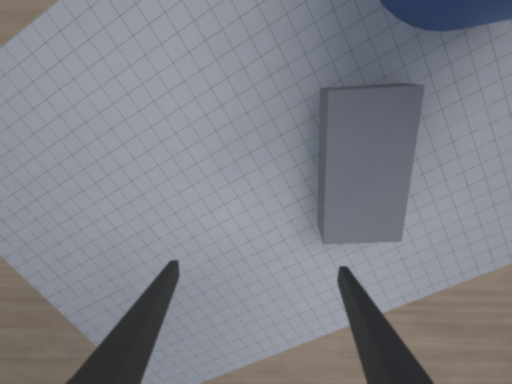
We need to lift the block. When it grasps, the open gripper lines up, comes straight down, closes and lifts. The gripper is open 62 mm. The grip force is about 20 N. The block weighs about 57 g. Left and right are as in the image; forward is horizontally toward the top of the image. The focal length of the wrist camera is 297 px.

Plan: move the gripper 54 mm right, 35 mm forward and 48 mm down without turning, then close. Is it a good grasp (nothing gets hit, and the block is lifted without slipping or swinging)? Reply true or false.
true

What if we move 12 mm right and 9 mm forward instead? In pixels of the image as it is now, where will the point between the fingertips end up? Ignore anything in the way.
[290, 250]

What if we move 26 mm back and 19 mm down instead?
[259, 290]

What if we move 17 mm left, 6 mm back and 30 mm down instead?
[224, 242]

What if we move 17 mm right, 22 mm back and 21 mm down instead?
[293, 281]

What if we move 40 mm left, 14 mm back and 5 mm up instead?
[156, 305]
